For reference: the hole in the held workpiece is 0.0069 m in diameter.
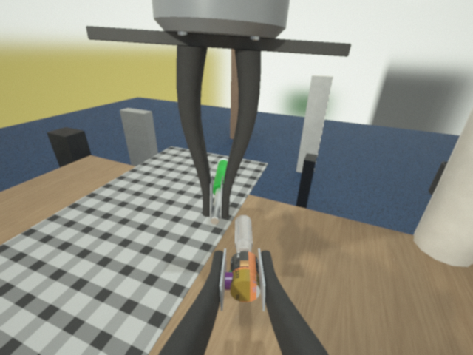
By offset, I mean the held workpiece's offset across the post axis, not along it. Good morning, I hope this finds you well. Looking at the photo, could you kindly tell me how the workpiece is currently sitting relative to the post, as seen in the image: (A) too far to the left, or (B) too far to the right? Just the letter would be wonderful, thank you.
B
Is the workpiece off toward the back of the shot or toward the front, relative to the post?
Toward the front
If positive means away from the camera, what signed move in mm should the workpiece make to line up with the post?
+3.5 mm
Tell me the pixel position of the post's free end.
(214, 221)
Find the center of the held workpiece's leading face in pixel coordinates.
(243, 221)
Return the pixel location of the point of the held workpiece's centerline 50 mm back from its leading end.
(244, 280)
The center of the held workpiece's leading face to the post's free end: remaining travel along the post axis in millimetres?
3.1 mm
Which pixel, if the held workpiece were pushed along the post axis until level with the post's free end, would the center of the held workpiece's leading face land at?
(243, 218)
